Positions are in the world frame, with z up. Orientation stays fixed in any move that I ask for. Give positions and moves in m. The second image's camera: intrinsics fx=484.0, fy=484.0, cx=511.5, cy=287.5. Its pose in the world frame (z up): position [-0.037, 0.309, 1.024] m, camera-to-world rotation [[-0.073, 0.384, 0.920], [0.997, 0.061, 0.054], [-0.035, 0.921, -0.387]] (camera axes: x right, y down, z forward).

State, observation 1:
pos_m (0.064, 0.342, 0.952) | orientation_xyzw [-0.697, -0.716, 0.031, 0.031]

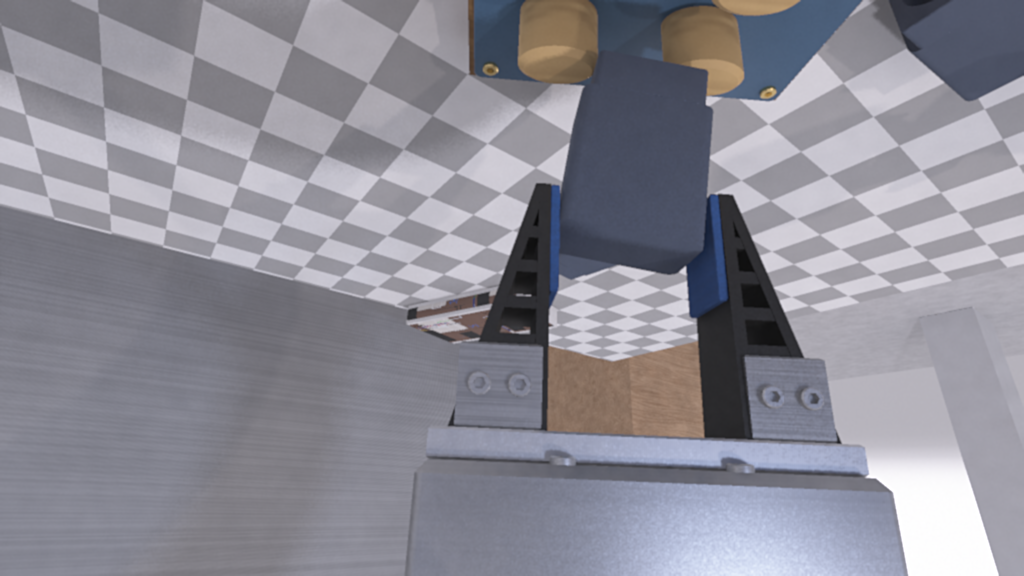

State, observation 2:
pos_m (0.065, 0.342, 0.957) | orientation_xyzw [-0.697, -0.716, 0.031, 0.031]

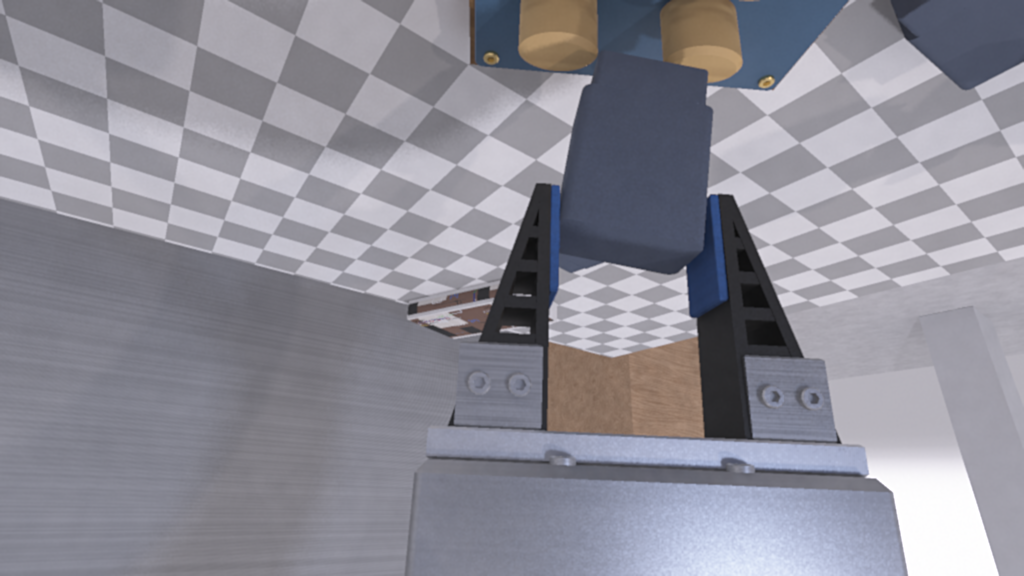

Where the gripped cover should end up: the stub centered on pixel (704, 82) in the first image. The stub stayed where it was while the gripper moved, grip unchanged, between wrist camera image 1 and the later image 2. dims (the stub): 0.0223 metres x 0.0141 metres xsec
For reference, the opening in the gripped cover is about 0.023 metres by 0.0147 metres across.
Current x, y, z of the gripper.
(0.065, 0.342, 0.957)

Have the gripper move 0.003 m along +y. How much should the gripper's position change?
(0.000, 0.003, 0.000)

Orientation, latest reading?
[-0.697, -0.716, 0.031, 0.031]

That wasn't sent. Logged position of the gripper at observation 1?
(0.064, 0.342, 0.952)
